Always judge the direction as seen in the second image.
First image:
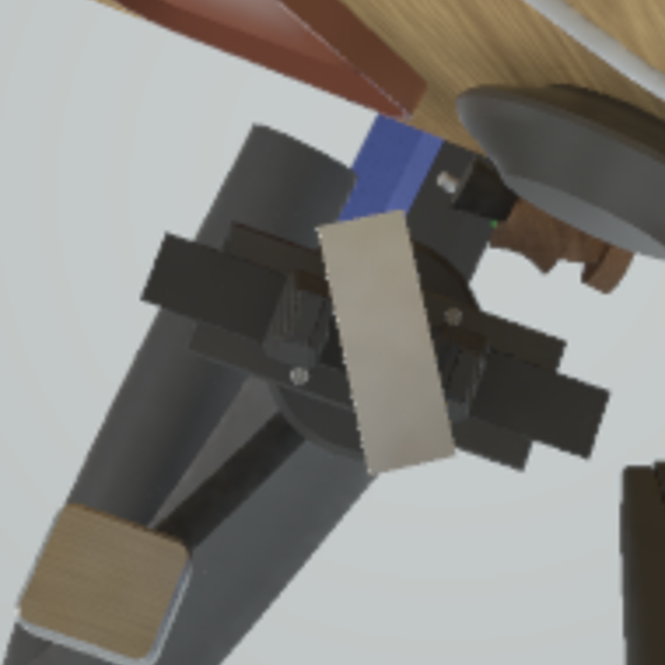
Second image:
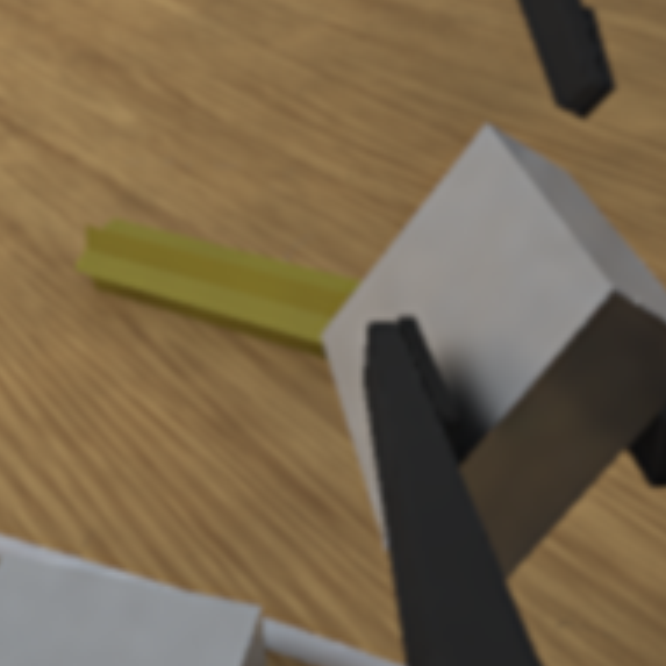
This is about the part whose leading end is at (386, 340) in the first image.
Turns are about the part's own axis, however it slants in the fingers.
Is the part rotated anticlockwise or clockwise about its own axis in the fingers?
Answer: clockwise
